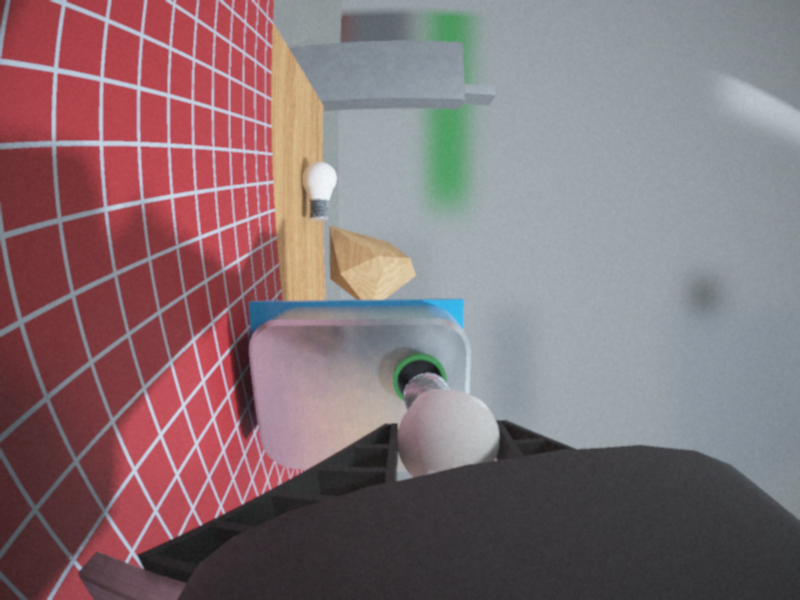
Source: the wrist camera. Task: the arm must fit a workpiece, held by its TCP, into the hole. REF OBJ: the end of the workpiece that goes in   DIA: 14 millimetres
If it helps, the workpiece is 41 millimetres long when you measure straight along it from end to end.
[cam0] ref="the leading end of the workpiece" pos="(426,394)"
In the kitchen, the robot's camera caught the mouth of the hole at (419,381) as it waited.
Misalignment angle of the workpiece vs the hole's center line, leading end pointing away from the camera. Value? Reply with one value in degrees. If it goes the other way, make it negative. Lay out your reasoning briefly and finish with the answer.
Leading end at (426,394)
30 mm back along its center line: (449,442)
If it were straight, that would be at (435,442)
The difference has a component of 2.8 px away from the camera
At about 3.71 px/mm, that's 2.8 / 3.71 = 0.8 mm
Its back end leans asin(0.8 / 30) = 2° that way, so its leading end points towards the camera
Final answer: -2
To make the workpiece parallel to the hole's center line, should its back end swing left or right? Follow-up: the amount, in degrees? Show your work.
Leading end at (426,394)
30 mm back along its center line: (449,442)
If it were straight, that would be at (435,442)
The difference has a component of 13.2 px right
At about 4.38 px/mm, that's 13.2 / 4.38 = 3.0 mm
Its back end leans asin(3.0 / 30) = 6° that way, so its leading end points left
Final answer: 6° left
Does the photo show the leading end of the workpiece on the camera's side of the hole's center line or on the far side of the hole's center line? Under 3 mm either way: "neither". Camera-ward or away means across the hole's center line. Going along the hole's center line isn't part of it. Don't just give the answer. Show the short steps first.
Leading end at (426,394), hole at (419,381)
Gap along the axis ≈ 15.9 mm
Pushed straight in, it lands at (422,376)
Its miss has a component of 3.9 px towards the camera
Scale that way ≈ 2.74 px/mm
Offset = 3.9 / 2.74 = 1.4 mm
Final answer: neither
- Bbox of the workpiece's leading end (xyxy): [404, 373, 447, 414]
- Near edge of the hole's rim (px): (415,359)
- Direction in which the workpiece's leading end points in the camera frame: [-0.11, -0.14, 0.98]
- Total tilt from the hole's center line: 6°
